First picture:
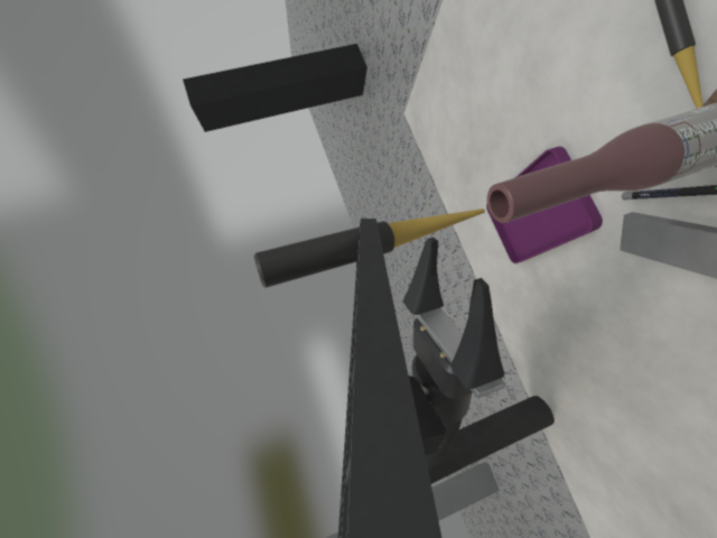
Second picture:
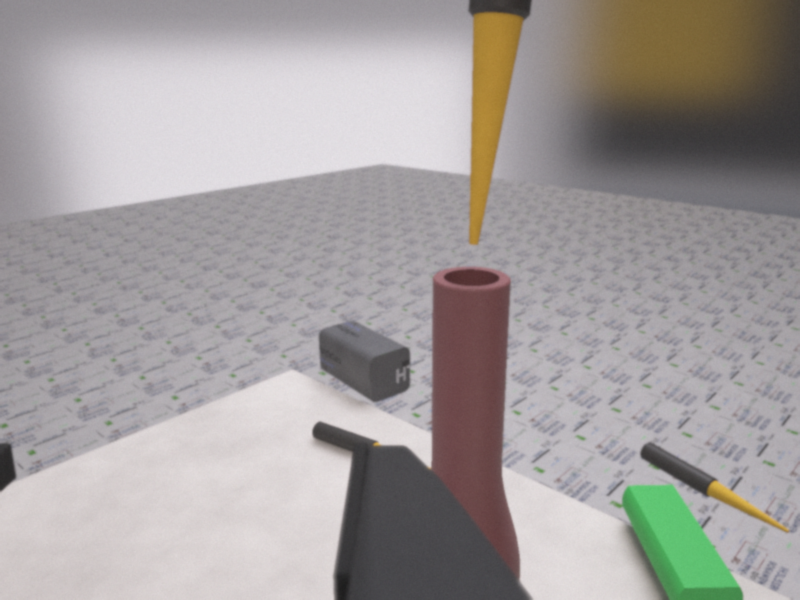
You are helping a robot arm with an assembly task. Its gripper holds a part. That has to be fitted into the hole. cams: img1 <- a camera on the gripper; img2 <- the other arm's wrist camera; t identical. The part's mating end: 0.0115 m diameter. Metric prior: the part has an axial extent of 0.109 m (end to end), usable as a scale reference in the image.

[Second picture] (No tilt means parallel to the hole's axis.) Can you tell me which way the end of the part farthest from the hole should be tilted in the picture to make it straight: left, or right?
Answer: Left

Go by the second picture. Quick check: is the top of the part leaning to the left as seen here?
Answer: No.

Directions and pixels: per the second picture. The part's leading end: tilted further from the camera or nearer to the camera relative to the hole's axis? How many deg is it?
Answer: 6.9° nearer

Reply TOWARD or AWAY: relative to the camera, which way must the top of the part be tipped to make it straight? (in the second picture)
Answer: TOWARD

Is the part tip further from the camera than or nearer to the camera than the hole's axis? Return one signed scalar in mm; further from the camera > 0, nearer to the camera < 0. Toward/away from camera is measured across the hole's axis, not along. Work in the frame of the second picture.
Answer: -0.9
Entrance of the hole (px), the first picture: (499,203)
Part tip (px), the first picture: (483,210)
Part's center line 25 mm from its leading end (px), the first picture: (440,222)
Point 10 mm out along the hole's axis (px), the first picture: (481,209)
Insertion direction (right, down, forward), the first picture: [0.93, -0.31, 0.17]
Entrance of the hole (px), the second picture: (471,277)
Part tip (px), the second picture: (473,244)
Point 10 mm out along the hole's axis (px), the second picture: (472,238)
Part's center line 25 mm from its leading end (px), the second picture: (484,140)
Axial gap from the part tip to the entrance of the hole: 8.8 mm
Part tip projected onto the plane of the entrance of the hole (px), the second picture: (472,278)
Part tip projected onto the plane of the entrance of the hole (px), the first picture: (499,205)

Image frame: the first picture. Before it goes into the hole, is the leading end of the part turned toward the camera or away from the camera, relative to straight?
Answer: away

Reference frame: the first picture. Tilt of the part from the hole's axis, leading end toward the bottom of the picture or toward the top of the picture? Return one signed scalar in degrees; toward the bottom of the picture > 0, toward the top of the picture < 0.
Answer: 2.4
